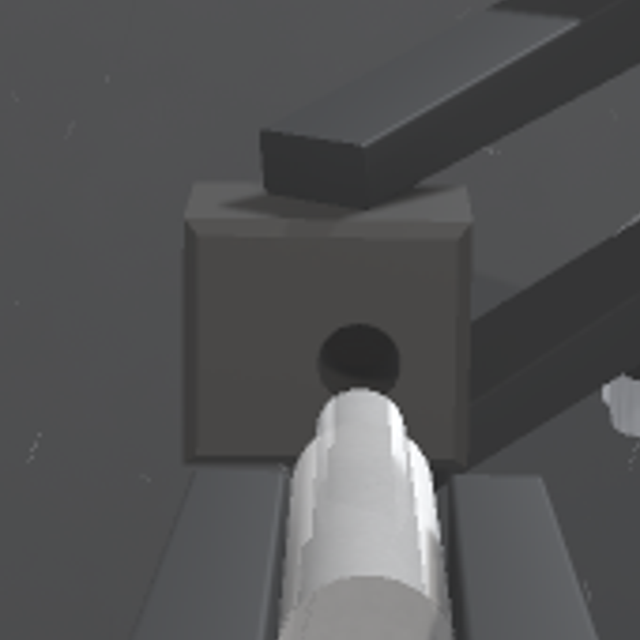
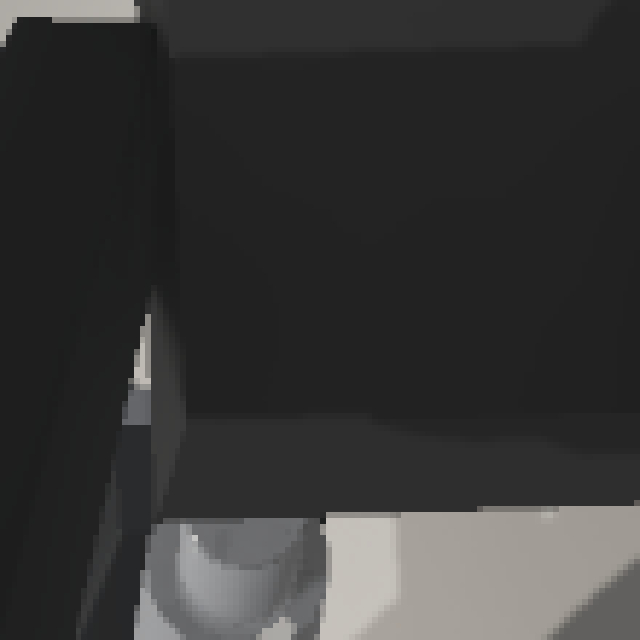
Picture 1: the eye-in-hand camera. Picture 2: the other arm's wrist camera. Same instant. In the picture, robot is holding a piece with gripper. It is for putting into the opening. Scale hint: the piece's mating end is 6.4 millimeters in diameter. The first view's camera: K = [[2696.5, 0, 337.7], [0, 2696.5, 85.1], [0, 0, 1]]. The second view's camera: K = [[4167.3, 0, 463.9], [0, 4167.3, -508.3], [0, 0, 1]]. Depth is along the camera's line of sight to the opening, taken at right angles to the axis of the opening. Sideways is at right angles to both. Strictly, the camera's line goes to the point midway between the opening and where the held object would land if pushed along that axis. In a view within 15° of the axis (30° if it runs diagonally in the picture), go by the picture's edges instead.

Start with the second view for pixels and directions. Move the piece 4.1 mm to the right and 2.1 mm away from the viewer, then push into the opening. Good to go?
Not yet. Tilt the piece's back end 3° to the left, pivoting on its tip. Then make that move, and guide it straight in.
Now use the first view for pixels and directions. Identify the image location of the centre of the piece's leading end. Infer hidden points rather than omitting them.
(360, 429)
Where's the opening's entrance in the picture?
(359, 364)
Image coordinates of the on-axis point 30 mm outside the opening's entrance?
(358, 472)
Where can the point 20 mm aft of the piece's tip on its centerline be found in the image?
(363, 534)
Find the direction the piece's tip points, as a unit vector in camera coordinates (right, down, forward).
[0.00, -0.22, 0.97]
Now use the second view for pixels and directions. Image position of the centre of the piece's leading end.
(247, 504)
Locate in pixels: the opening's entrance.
(429, 299)
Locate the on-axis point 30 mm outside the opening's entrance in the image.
(347, 478)
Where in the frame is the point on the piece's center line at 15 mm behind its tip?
(235, 578)
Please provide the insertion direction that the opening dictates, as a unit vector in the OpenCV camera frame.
[0.14, -0.47, -0.87]
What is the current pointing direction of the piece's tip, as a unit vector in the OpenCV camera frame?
[0.09, -0.48, -0.88]
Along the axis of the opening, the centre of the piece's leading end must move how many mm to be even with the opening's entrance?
34.0 mm
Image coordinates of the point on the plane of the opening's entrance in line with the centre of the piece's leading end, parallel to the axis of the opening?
(325, 305)
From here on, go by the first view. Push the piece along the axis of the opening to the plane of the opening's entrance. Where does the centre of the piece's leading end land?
(361, 312)
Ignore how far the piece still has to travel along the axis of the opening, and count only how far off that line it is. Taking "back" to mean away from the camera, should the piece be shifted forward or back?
back
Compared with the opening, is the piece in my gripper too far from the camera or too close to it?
It's too close to the camera.
